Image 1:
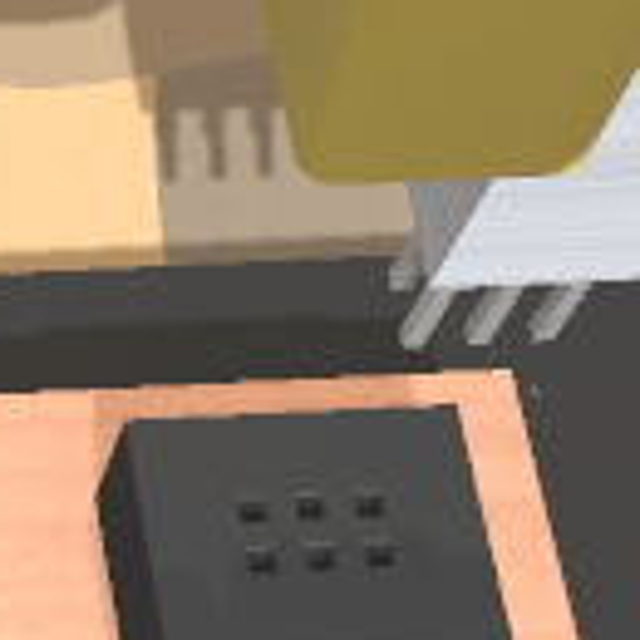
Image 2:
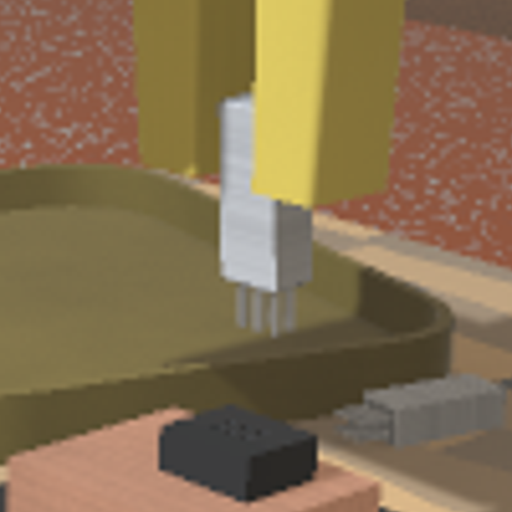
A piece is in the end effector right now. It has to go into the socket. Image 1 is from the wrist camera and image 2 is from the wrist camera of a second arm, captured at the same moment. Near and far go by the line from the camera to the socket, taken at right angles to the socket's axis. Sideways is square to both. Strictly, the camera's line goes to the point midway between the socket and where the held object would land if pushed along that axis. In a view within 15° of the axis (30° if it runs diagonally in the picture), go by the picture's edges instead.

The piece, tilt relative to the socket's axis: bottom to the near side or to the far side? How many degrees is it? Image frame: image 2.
3° to the far side

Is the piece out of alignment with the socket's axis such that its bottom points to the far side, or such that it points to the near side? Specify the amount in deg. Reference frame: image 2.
3° to the far side

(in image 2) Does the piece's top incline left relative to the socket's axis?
Yes

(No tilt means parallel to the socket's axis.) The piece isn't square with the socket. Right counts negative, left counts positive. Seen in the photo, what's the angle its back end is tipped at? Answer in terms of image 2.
2°

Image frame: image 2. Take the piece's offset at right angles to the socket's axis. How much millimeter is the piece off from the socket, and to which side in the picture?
3 mm to the right

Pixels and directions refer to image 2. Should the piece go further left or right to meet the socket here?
left

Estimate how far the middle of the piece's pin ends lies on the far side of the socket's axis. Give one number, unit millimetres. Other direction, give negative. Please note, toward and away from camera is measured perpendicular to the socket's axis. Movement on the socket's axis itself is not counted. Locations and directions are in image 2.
0

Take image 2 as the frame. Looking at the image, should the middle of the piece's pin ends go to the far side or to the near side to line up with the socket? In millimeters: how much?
0 mm
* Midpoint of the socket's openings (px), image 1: [316, 530]
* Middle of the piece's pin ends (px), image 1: [469, 306]
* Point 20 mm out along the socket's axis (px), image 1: [477, 228]
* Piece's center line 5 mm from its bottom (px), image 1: [518, 230]
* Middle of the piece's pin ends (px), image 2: [266, 327]
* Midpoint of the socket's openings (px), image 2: [238, 430]
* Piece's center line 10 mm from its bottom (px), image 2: [266, 247]
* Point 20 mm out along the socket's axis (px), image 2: [244, 270]
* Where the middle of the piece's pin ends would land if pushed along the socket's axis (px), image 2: [262, 432]
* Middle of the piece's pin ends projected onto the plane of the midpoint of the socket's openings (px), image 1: [364, 497]

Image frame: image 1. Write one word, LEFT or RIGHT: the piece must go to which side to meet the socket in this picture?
LEFT

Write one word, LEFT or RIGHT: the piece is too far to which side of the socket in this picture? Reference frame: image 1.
RIGHT
